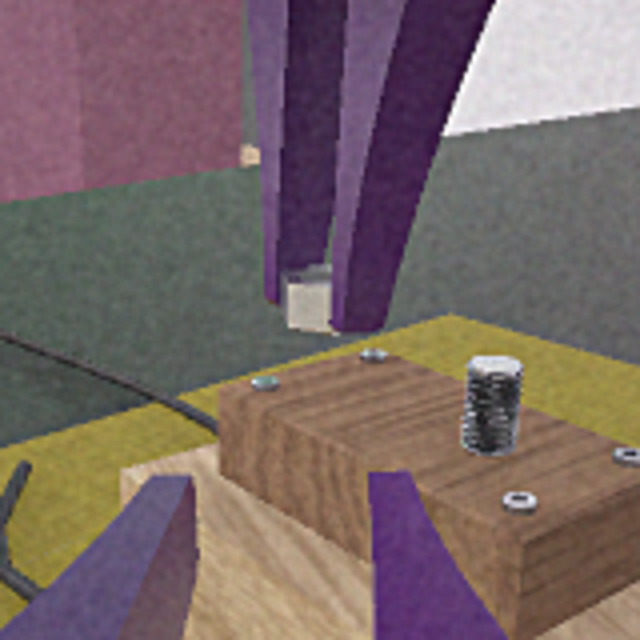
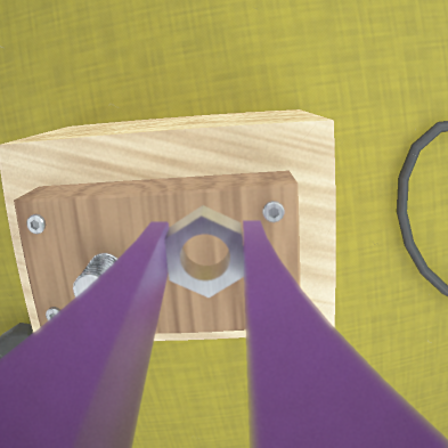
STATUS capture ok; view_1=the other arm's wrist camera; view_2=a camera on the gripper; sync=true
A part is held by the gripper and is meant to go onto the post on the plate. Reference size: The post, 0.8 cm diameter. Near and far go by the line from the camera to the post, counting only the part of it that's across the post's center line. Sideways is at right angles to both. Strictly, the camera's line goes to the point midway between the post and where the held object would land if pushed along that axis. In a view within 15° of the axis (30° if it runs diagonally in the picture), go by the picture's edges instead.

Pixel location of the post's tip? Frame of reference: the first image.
x=495, y=363

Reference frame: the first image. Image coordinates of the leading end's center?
x=328, y=321

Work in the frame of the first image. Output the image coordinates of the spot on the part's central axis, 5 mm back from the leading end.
x=329, y=288

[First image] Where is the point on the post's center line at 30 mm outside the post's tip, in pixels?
x=513, y=143

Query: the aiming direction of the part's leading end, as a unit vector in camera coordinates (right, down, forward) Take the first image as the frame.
[-0.02, 0.95, 0.31]

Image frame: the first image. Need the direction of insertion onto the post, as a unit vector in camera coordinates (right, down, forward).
[-0.04, 0.94, 0.33]

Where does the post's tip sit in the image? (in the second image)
x=90, y=292

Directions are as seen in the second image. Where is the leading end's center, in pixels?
x=206, y=244

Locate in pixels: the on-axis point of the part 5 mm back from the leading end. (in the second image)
x=205, y=254

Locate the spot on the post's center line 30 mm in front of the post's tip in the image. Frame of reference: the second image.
x=33, y=380

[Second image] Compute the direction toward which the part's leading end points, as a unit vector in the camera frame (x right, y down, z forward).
[-0.04, -0.19, 0.98]

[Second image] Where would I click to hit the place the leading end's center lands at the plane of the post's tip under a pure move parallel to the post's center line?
x=206, y=241

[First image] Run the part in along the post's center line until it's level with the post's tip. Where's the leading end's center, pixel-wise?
x=328, y=332

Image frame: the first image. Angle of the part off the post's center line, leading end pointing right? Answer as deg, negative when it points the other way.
0.9

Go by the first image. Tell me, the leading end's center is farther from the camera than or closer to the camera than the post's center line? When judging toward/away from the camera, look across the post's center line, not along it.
farther

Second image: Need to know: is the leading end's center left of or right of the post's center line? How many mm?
16 mm right

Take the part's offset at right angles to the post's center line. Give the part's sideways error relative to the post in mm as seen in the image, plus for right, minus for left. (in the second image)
+16 mm
